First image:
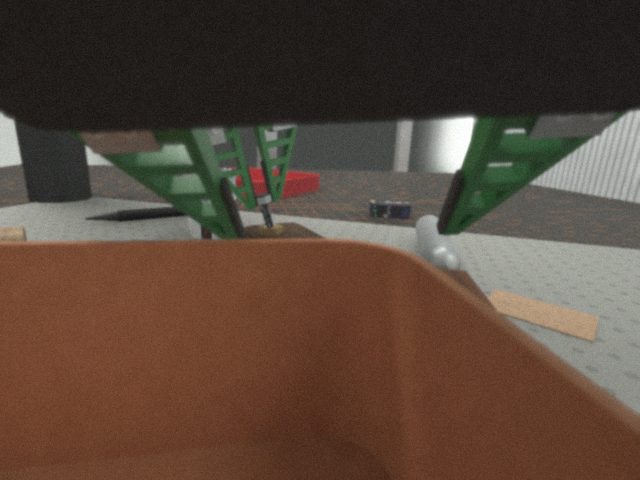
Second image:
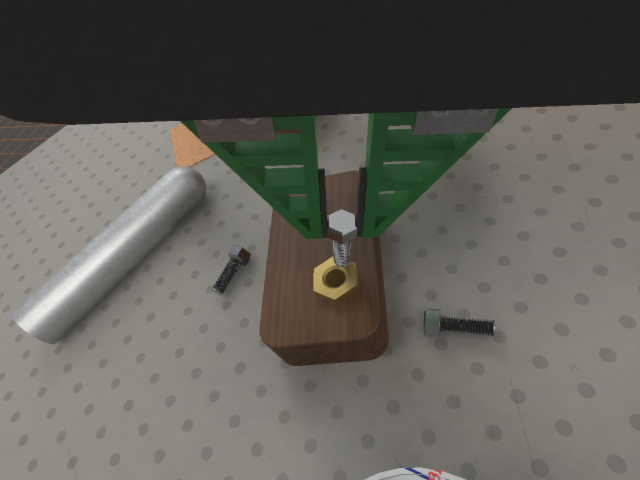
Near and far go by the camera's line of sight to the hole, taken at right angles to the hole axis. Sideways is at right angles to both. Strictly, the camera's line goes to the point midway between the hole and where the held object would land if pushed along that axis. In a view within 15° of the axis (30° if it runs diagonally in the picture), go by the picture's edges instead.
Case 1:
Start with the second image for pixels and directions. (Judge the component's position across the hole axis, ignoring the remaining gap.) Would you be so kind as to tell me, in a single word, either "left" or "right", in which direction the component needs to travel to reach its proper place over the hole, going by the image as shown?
left

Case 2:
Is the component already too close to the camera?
No

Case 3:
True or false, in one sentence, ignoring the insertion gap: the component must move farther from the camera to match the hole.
False, it must not move farther from the camera.

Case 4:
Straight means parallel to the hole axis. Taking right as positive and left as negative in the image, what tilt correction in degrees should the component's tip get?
13°

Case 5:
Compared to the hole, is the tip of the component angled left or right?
Left.

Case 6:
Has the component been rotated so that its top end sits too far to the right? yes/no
yes

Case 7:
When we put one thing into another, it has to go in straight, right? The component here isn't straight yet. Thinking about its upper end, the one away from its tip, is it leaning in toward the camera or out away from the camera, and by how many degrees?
In toward the camera, 5 degrees.
